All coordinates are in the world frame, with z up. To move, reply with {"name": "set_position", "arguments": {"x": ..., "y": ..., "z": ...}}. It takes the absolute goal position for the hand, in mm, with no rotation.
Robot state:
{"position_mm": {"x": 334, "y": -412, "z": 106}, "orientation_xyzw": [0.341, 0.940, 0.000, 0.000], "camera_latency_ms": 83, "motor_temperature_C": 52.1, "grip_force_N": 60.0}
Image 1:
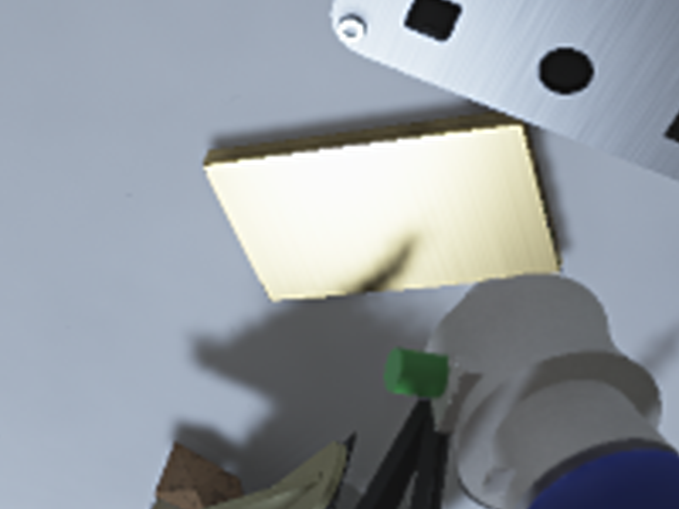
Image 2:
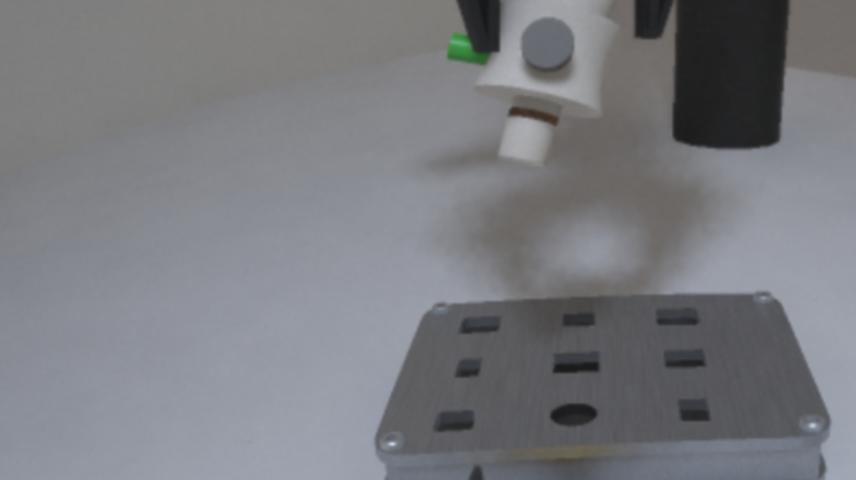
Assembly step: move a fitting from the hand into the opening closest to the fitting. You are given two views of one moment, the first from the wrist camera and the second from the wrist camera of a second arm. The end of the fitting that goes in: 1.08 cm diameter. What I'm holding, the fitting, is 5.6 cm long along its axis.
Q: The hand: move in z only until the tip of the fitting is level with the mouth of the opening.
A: {"name": "set_position", "arguments": {"x": 334, "y": -412, "z": 41}}
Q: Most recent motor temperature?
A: 52.1 C
